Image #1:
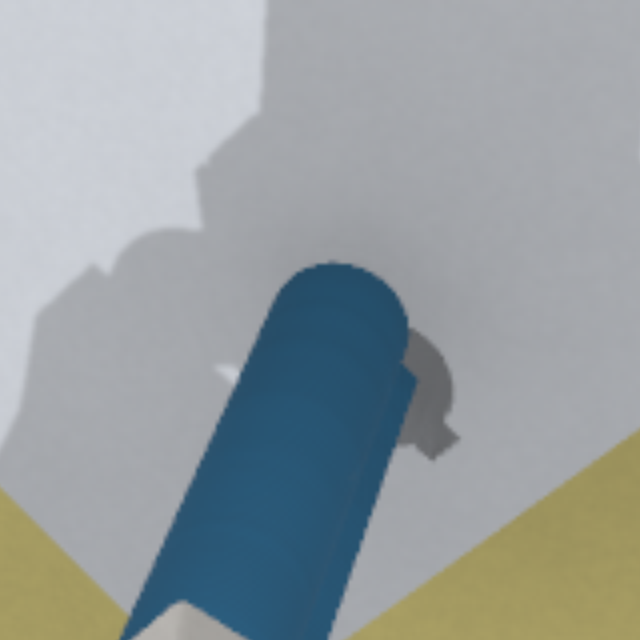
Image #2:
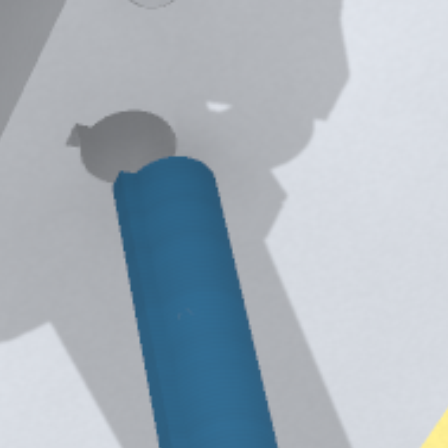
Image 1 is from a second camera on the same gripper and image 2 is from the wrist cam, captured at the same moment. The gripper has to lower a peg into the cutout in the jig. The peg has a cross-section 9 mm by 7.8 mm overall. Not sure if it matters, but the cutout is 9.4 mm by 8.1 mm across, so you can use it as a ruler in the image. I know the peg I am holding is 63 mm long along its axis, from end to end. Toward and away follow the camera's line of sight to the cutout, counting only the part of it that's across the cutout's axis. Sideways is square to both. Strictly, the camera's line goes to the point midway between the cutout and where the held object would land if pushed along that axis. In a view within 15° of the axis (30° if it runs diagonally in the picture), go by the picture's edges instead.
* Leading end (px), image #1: [340, 325]
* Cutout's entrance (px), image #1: [380, 384]
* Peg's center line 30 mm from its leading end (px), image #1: [227, 602]
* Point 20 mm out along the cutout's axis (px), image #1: [296, 578]
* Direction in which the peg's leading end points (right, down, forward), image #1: [0.16, -0.34, 0.92]
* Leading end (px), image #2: [171, 187]
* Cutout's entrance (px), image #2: [128, 148]
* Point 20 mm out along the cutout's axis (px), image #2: [167, 308]
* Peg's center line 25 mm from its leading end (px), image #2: [217, 407]
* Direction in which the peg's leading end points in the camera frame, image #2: [-0.23, -0.69, 0.69]
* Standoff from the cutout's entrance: 1.7 mm
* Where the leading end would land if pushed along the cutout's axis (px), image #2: [168, 174]
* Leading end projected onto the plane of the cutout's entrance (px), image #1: [346, 311]
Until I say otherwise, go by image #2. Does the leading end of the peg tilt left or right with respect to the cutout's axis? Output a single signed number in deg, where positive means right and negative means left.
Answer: 2
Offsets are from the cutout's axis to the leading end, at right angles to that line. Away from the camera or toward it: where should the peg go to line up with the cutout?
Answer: Toward it
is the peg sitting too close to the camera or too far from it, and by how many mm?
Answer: too far from the camera, 4.0 mm
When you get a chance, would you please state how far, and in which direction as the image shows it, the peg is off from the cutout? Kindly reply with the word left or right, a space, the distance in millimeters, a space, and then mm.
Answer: right 2.8 mm
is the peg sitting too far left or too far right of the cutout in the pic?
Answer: too far right
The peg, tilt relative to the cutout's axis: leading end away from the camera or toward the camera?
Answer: Toward
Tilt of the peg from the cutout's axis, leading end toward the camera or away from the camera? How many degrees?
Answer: Toward, 3°
